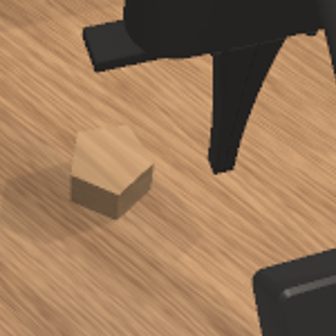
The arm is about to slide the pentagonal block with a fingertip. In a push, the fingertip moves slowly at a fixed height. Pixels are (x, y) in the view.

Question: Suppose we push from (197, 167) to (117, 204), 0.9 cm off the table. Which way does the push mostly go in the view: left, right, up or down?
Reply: left

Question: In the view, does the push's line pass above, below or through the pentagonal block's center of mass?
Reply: Below it

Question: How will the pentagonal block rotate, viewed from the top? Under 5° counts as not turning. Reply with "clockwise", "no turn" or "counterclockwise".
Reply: clockwise
